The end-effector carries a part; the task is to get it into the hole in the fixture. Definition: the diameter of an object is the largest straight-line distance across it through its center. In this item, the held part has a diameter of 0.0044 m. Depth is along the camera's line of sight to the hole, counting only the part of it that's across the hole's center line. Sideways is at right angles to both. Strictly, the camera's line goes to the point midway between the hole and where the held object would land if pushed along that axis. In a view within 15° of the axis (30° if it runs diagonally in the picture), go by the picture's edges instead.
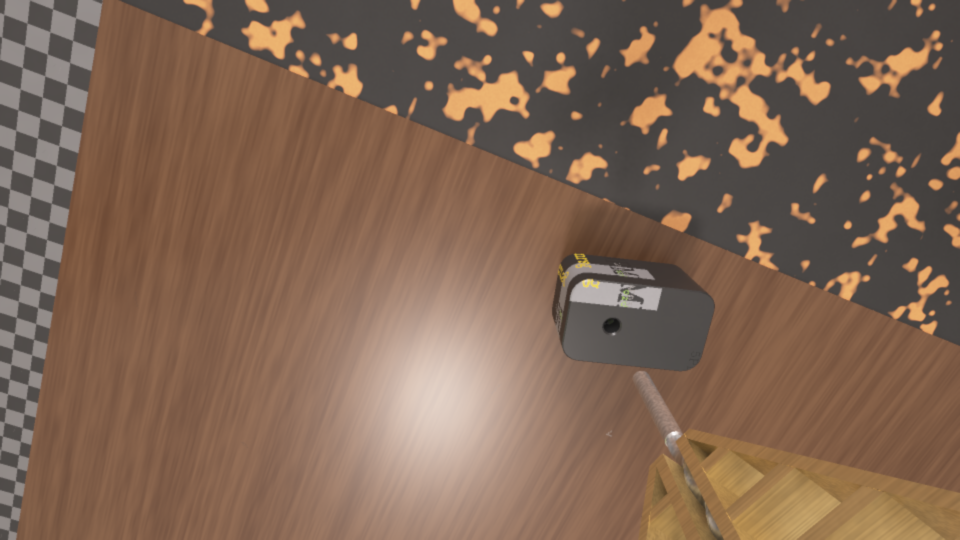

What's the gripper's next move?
It's lined up and straight, so push it straight in.
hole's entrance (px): (612, 326)
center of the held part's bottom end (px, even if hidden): (640, 377)
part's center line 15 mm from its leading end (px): (658, 409)
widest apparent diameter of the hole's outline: 17 px
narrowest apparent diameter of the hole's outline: 15 px
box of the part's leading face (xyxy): [633, 371, 647, 383]
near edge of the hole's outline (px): (608, 319)
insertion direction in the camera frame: [0.00, -0.32, 0.95]
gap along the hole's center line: 31 mm
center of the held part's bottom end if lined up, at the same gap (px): (639, 376)
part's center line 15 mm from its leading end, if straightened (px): (658, 409)
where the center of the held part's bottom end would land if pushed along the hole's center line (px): (613, 327)
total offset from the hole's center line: 0 mm
